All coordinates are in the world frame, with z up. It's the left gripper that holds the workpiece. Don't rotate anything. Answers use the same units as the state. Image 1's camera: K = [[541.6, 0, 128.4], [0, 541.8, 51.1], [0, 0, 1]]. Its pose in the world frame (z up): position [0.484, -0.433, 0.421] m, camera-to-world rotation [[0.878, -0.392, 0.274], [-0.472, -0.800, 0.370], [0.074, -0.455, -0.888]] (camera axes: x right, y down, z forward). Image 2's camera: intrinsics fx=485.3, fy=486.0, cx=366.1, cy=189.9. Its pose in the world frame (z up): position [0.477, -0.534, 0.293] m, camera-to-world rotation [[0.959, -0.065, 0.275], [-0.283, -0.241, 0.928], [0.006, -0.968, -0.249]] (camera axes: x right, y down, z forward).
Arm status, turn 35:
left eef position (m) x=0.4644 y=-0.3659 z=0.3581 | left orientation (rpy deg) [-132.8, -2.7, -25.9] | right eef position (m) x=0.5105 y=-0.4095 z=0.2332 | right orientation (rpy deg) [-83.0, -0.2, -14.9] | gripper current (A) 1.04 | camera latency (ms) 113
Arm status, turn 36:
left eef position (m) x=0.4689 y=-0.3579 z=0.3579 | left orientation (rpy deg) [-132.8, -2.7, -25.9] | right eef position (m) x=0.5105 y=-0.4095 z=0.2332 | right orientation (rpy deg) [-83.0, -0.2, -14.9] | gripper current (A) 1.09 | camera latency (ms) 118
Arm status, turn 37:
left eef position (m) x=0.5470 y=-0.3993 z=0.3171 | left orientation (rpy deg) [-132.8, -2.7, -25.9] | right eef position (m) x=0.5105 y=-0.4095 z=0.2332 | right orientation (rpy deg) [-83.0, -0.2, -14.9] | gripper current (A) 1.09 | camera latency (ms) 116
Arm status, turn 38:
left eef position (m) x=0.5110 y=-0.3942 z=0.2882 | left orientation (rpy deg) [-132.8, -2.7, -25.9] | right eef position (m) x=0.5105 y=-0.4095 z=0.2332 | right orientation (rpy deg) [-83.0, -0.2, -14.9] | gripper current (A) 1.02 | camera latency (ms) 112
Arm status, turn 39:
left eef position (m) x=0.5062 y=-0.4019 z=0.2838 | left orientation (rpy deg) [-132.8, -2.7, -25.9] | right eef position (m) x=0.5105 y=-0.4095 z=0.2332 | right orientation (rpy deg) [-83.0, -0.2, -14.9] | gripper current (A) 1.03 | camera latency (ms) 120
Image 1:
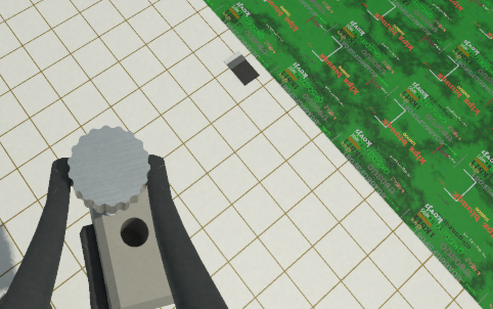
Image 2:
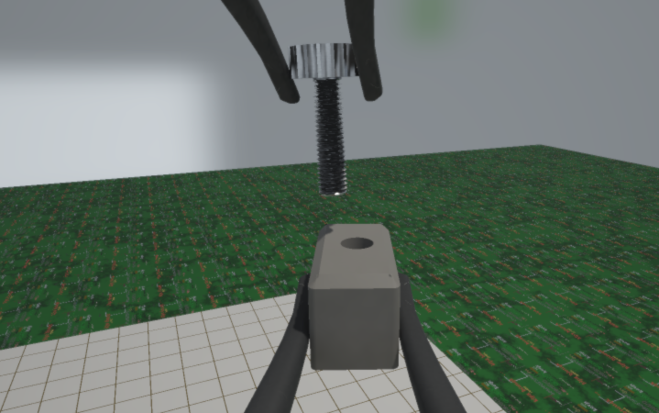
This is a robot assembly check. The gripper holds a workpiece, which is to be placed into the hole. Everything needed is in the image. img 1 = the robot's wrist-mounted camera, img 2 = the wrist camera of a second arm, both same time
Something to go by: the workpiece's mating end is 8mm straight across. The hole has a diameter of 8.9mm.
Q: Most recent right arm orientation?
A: [-83.0, -0.2, -14.9]

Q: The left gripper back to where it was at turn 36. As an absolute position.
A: x=0.4689 y=-0.3579 z=0.3579

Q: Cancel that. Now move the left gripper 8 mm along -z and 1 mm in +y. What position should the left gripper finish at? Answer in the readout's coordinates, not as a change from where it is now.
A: x=0.5062 y=-0.4009 z=0.2758
